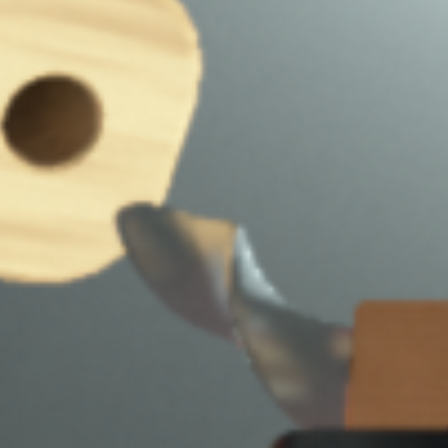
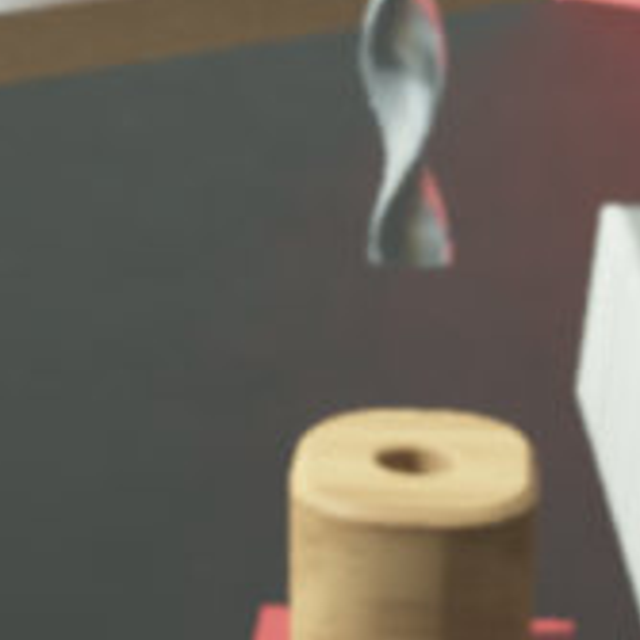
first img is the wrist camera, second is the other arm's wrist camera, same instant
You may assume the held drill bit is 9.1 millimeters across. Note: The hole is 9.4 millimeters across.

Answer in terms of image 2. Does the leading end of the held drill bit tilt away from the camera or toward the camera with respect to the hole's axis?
away
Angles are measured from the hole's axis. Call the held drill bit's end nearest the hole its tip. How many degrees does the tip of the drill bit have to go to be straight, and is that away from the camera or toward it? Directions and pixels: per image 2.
2°, toward the camera
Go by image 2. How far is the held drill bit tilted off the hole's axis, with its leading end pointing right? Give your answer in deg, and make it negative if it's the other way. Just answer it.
3
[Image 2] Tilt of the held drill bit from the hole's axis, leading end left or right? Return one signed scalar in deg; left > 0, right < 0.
-3
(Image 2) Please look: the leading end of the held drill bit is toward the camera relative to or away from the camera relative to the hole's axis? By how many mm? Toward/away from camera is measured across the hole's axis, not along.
0 mm
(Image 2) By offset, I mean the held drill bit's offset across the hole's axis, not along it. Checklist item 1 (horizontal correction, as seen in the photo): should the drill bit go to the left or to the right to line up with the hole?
Right
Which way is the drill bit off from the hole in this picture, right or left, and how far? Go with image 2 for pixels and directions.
Left, 1 mm
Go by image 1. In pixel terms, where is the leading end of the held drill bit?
[157, 227]
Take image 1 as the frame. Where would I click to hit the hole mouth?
[51, 123]
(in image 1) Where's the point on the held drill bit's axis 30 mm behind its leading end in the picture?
[326, 370]
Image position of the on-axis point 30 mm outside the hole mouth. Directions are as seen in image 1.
[170, 248]
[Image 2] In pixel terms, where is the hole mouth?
[416, 459]
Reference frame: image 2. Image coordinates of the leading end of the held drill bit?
[410, 261]
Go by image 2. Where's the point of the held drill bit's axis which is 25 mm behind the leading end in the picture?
[402, 48]
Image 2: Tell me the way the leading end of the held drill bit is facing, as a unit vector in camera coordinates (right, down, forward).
[0.07, 0.94, 0.32]
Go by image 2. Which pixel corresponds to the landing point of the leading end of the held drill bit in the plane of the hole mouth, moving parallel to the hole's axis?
[406, 458]
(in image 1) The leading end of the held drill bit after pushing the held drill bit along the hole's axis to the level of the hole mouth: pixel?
[62, 127]
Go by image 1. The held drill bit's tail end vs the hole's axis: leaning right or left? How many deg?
right, 3 degrees
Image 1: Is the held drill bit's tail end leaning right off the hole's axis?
yes
